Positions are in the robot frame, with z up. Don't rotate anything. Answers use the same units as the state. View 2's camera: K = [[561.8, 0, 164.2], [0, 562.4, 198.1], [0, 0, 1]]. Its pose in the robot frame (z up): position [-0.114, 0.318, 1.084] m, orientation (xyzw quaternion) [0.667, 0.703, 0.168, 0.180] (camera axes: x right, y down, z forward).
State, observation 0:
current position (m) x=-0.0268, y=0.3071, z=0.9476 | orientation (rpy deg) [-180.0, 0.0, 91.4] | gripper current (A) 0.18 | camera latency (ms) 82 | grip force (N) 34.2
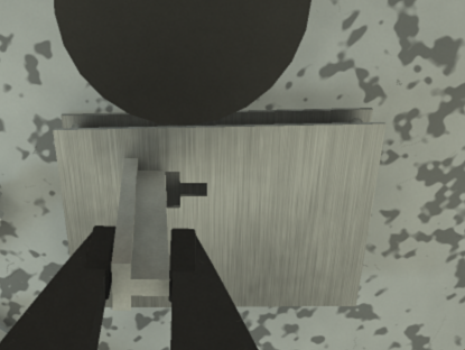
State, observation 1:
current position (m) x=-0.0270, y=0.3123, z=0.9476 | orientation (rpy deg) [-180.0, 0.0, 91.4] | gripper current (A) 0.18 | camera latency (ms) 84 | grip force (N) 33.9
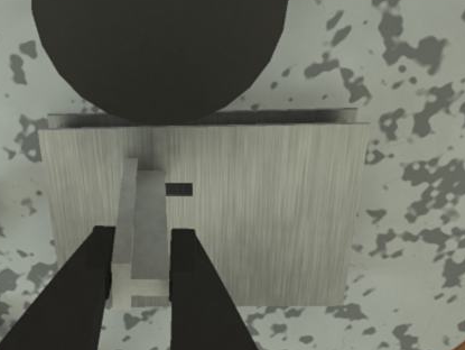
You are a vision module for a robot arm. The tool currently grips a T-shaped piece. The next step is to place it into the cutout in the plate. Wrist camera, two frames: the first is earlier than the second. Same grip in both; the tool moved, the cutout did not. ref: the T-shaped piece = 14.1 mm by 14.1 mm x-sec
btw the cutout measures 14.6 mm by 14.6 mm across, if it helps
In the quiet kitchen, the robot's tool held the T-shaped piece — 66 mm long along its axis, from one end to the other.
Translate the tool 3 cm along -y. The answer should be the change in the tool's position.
x=0.0000, y=-0.0300, z=0.0000
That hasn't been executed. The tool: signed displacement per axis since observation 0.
x=-0.0002, y=0.0052, z=0.0000
